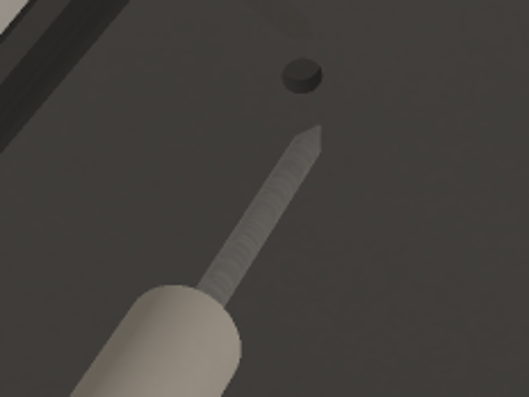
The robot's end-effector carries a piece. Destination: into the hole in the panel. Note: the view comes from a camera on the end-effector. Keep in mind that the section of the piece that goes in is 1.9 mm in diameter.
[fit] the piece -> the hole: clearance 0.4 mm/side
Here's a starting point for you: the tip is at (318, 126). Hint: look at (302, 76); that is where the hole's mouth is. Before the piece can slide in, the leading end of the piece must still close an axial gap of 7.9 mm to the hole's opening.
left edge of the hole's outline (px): (281, 79)
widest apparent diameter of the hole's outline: 41 px
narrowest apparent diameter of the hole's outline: 35 px
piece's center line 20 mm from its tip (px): (217, 285)
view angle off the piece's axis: 32°
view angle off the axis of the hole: 32°
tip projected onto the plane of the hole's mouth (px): (310, 63)
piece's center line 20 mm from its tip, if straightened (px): (344, 319)
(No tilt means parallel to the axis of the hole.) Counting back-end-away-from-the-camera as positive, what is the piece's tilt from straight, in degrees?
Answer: -8 degrees
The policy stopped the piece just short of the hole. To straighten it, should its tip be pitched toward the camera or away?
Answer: Its tip should be pitched toward the camera.
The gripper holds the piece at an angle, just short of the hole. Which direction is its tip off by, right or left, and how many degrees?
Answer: Right, 20 degrees
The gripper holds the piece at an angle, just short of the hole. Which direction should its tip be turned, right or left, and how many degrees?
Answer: Left, 20 degrees
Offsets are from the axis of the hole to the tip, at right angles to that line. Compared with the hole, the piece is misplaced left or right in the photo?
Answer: Right
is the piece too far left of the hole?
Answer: no
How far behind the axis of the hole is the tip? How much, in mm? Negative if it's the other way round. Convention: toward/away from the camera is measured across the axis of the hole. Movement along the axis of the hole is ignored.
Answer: -1
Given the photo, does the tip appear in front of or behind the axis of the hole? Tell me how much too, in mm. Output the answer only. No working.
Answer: 1 mm in front
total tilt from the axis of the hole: 22°
